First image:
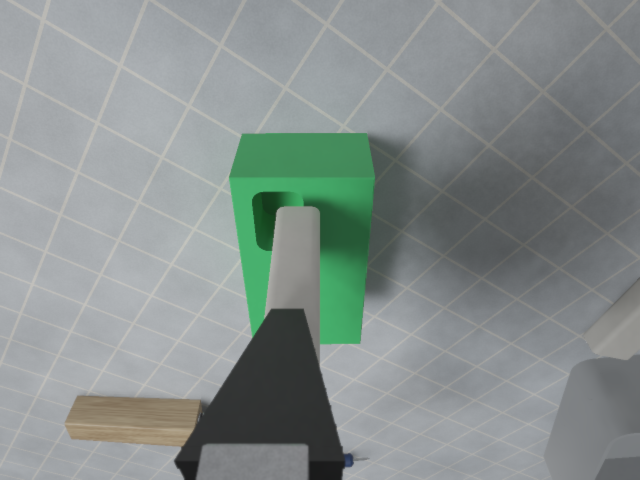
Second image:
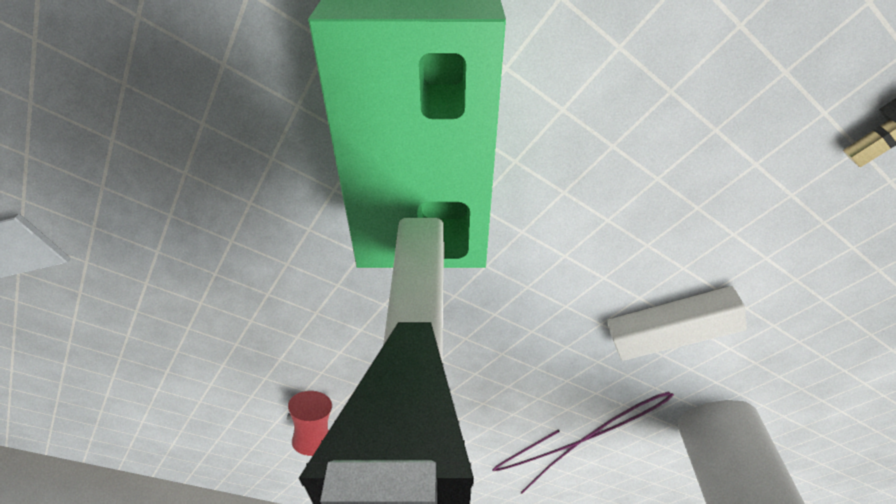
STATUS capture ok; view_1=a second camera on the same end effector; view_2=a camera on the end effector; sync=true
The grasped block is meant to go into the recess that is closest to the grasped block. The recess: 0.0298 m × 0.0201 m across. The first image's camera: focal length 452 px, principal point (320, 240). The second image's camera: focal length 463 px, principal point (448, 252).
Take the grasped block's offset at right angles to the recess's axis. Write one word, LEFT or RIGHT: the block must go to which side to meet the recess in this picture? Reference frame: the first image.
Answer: LEFT

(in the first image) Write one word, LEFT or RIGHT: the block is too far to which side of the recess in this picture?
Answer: RIGHT
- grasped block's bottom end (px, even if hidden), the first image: (299, 232)
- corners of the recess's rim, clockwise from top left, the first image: (250, 191), (303, 191), (304, 251), (257, 251)
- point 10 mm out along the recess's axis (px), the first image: (277, 238)
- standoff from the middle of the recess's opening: 6 mm
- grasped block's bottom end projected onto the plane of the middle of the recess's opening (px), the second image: (422, 232)
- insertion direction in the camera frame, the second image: [0.00, -0.69, 0.73]
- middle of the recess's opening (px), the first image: (279, 222)
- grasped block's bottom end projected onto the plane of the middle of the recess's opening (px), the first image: (299, 222)
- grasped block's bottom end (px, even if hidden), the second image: (422, 243)
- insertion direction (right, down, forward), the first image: [0.00, -0.63, 0.78]
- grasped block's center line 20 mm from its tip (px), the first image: (297, 268)
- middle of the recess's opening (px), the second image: (443, 231)

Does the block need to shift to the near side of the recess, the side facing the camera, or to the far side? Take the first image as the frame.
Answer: far

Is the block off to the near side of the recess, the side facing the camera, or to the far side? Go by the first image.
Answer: near
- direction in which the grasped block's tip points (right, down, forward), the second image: [0.00, -0.66, 0.75]
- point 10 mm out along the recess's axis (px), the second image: (443, 249)
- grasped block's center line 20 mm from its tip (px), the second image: (419, 280)

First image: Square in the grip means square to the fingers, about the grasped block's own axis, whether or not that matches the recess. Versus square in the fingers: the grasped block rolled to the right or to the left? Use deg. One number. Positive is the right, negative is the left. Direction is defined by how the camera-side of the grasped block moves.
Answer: 0

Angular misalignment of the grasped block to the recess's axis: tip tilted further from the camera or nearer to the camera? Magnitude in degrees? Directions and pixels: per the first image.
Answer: 2 degrees nearer
